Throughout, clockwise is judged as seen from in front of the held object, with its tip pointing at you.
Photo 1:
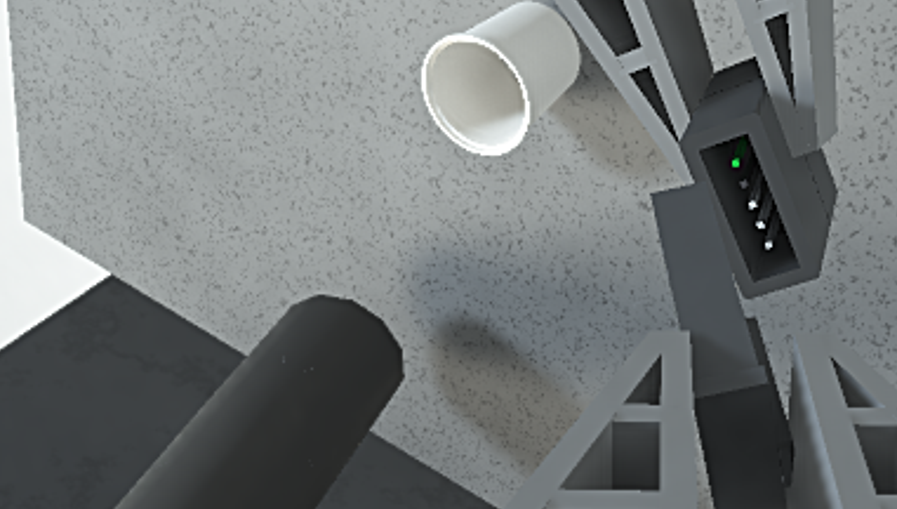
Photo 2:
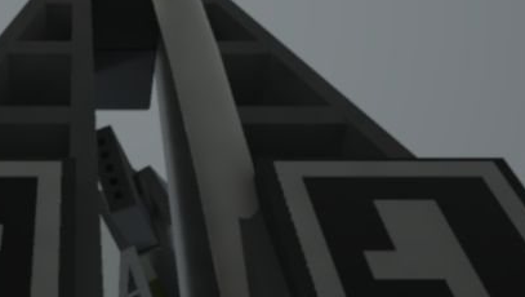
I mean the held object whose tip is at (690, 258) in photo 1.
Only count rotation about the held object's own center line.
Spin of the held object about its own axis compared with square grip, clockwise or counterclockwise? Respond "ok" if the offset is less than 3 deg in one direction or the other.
clockwise
